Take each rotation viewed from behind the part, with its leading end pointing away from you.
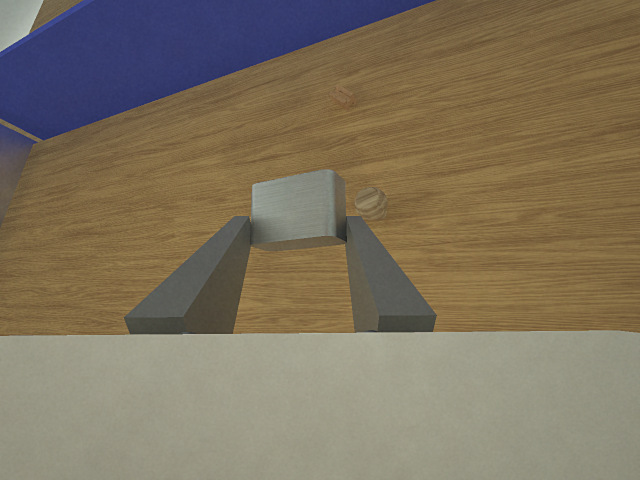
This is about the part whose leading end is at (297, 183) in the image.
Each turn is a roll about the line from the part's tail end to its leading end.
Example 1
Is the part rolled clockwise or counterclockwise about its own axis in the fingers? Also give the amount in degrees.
Counterclockwise, 26°
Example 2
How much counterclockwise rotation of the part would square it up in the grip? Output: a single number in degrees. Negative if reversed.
-26
